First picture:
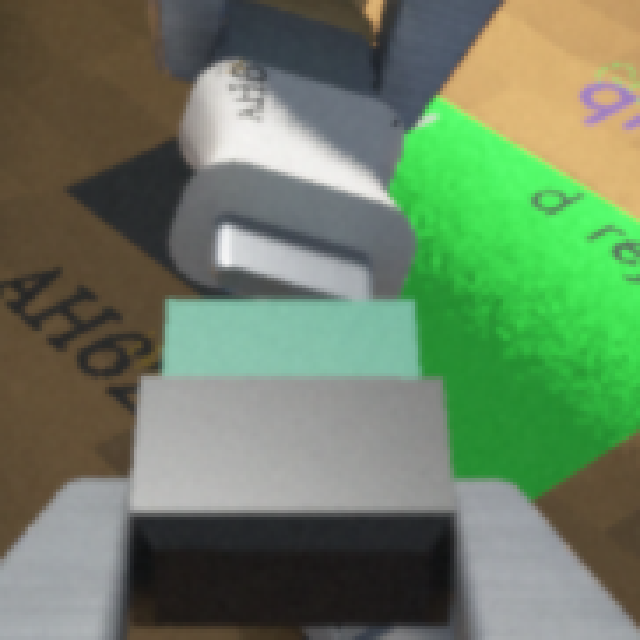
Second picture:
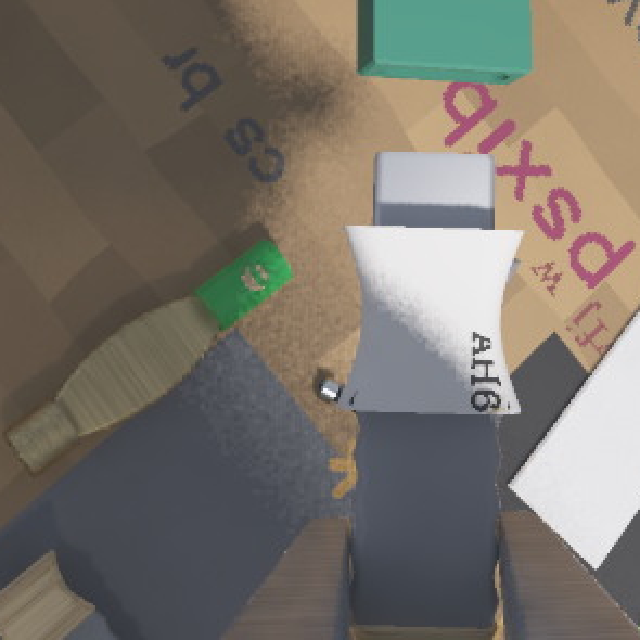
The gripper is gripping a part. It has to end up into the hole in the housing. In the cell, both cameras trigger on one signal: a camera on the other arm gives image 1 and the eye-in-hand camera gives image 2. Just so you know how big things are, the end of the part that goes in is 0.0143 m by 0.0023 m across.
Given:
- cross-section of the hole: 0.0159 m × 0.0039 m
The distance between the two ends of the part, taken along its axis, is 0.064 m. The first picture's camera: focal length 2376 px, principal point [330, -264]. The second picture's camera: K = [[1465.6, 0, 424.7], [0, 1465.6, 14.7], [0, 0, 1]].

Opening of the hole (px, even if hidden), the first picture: [290, 335]
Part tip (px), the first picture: [293, 295]
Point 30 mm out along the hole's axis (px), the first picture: [289, 127]
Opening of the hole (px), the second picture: [444, 74]
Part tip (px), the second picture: [435, 153]
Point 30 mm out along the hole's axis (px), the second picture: [448, 336]
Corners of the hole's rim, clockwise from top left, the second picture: [375, 74], [385, 67], [512, 75], [500, 82]
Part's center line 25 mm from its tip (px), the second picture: [429, 371]
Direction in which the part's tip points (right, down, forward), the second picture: [0.03, -0.99, 0.15]
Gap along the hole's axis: 9 mm
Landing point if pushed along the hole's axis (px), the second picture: [434, 79]
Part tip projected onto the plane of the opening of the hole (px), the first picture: [293, 363]
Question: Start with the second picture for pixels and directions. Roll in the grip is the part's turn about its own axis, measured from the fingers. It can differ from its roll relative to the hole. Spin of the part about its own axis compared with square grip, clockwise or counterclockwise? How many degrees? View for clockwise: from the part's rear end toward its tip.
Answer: 0°
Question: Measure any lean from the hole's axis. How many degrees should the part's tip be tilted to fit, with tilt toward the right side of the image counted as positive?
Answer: -2°
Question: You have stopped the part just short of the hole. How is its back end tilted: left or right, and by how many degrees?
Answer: Left, 2°
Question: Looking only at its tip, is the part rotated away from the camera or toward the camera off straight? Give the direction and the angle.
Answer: Toward the camera, 6°
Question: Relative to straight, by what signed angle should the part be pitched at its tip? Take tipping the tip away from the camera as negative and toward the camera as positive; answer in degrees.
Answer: -6°
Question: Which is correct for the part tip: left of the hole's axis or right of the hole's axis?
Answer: Left
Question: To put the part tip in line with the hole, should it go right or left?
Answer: Right
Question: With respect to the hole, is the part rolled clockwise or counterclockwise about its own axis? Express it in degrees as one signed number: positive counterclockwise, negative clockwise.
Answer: +18
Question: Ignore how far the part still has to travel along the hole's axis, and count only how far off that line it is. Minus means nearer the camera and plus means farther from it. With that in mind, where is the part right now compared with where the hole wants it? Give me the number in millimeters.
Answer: +2 mm
